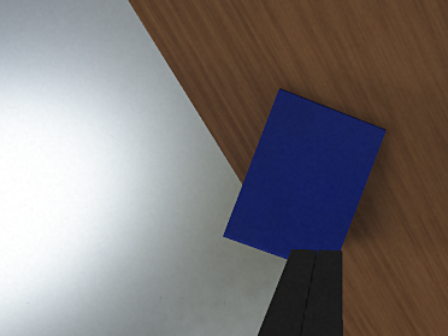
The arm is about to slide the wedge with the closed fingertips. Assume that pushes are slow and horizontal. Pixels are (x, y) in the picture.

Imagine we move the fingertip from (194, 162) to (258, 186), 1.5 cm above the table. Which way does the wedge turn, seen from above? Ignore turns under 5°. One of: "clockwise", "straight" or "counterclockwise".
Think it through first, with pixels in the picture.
In the picture, it goes mostly right.
The center of mass is at (299, 196). Projected to the push's height, it's at (298, 200).
The push's line passes through the center of mass.
Pushing right, through the center of mass, slides it with almost no turn.
Answer: straight
